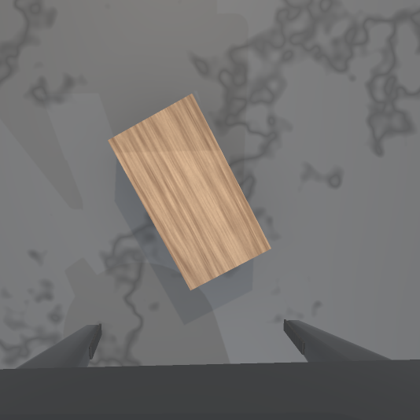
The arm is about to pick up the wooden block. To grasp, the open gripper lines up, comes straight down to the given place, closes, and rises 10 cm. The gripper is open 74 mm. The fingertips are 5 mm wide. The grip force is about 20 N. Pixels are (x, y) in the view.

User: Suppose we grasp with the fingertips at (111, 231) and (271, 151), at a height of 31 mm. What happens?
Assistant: The fingers miss it, and close on air.
